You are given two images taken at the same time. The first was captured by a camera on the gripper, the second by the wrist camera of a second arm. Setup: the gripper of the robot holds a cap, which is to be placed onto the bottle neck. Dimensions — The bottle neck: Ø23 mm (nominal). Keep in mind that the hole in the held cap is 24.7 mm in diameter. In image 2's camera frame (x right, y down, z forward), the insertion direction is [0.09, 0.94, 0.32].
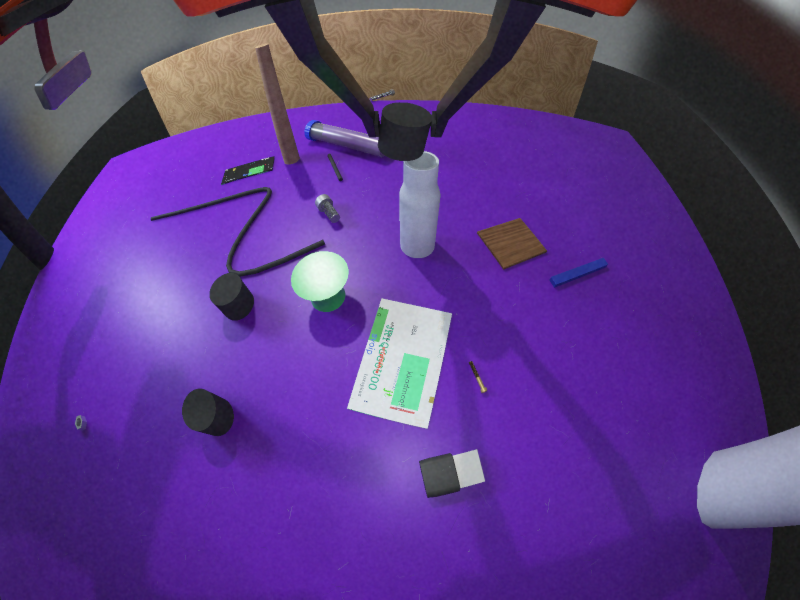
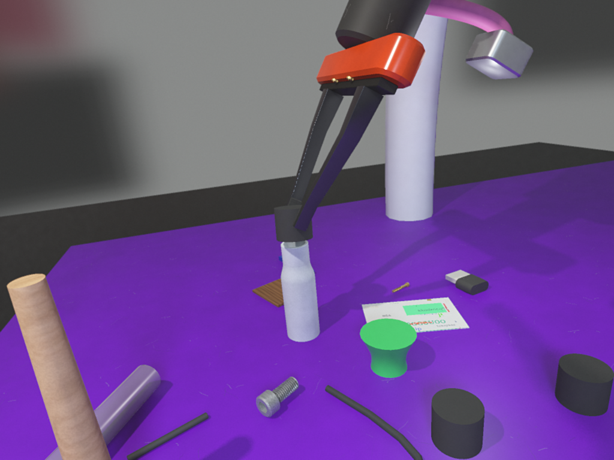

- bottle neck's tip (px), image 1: (421, 160)
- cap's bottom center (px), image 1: (400, 147)
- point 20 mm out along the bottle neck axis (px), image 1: (422, 134)
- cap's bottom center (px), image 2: (294, 238)
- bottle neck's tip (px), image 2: (294, 243)
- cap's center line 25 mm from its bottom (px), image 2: (292, 207)
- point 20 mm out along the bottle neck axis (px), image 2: (292, 220)
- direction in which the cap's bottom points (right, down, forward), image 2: [0.07, 0.98, 0.16]
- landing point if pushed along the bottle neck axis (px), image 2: (295, 248)
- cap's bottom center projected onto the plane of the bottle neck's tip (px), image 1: (400, 158)

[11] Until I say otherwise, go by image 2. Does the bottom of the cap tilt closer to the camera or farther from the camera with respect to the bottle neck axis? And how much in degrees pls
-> closer, 9°

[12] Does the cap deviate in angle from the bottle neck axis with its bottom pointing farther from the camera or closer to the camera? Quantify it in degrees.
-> closer, 9°

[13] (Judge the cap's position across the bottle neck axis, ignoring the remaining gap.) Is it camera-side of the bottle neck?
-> Yes.

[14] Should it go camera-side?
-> No.
